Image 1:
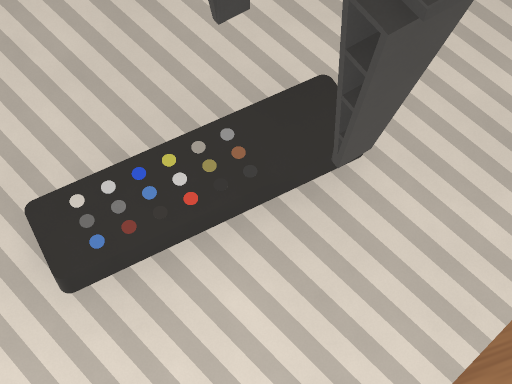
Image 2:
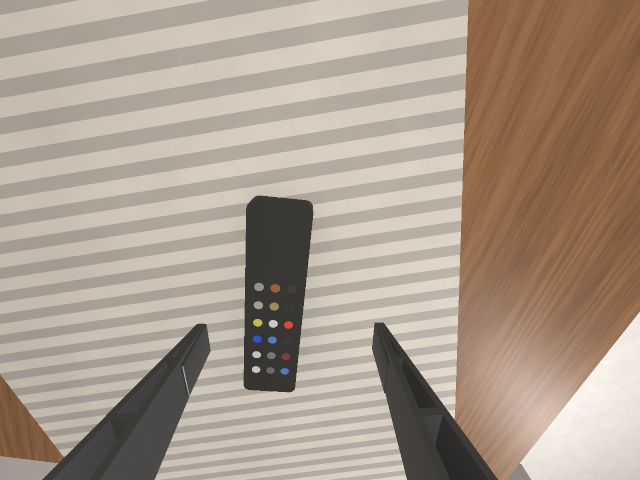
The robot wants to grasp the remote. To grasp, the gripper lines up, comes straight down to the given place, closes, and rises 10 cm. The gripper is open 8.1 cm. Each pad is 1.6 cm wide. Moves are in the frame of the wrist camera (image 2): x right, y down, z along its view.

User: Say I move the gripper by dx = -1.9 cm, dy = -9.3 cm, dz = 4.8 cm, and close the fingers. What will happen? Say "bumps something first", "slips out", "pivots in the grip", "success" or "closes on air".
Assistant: closes on air

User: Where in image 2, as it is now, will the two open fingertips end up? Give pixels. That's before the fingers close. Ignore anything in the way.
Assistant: (209, 172) and (330, 173)

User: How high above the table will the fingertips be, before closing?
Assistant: 0.7 cm
